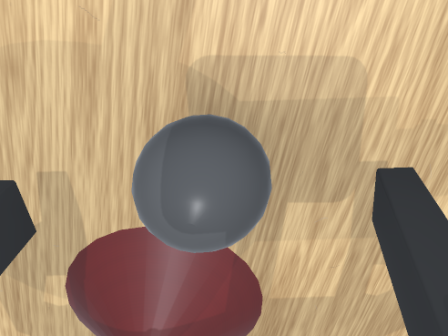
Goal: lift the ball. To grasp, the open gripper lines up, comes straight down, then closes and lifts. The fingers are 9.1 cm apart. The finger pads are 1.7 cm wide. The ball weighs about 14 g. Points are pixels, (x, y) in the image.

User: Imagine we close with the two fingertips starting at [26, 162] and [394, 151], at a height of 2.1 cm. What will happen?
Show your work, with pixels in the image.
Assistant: Way in: clear.
The fingers overlap it by 1.5 cm from their tips.
Width at the pads: 3.4 cm
Once gripped, the pads press on it about 10° from head-on.
Weight: about 14 g
Center of mass: [204, 181], 0.9 cm horizontally from the middle of where it's gripped
The pads can hold that.
Answer: It's held firmly, and lifts cleanly.
